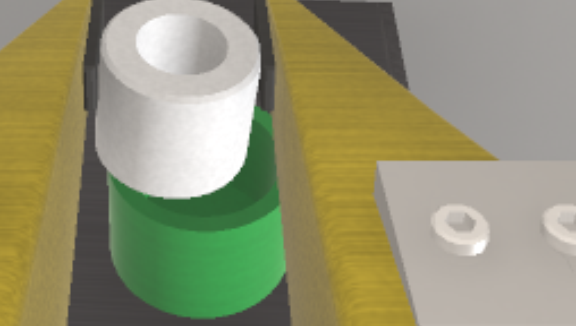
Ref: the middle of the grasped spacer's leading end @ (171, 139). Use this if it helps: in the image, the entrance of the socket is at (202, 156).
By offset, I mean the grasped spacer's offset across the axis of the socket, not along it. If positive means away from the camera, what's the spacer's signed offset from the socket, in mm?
-3 mm

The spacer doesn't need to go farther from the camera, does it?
Yes, it does.

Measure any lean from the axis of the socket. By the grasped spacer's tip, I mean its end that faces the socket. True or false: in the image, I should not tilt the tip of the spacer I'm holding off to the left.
True

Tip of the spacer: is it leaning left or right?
Left.

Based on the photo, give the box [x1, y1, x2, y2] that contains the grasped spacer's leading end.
[94, 87, 246, 198]

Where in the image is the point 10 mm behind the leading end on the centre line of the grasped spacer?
(178, 77)

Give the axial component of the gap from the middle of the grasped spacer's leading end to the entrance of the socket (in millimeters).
6

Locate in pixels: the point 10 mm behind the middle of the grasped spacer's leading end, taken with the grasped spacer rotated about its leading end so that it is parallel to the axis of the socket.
(171, 76)
